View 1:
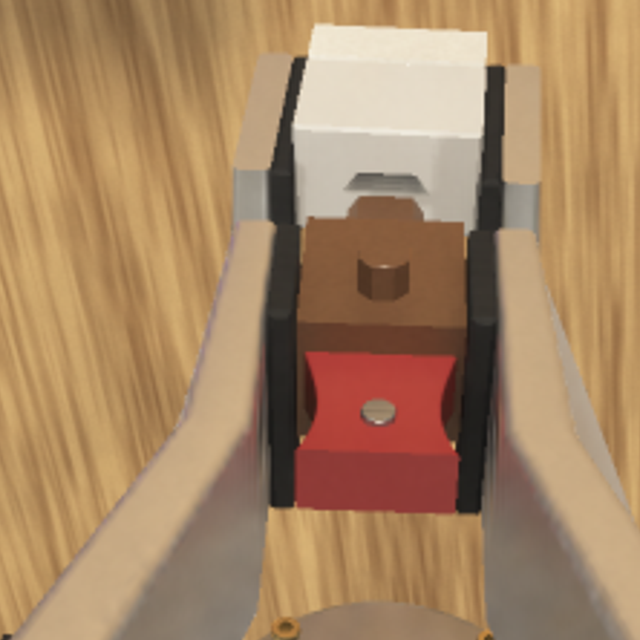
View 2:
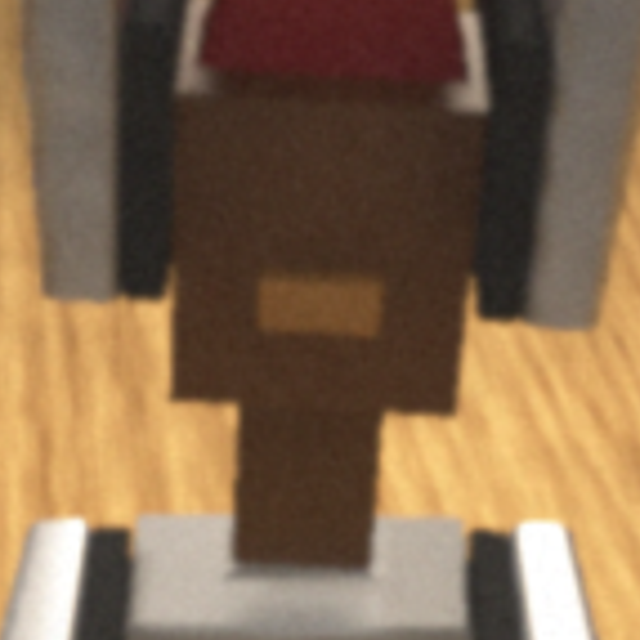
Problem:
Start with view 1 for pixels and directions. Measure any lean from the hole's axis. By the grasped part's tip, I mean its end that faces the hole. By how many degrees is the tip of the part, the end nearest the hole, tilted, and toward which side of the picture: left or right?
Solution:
3° to the left
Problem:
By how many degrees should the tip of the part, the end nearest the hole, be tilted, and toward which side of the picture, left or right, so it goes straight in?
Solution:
3° to the right
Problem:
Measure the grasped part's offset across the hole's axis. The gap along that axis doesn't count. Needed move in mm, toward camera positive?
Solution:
1.5 mm
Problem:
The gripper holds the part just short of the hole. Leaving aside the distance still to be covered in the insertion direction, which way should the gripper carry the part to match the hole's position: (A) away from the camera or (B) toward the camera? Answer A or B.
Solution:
B
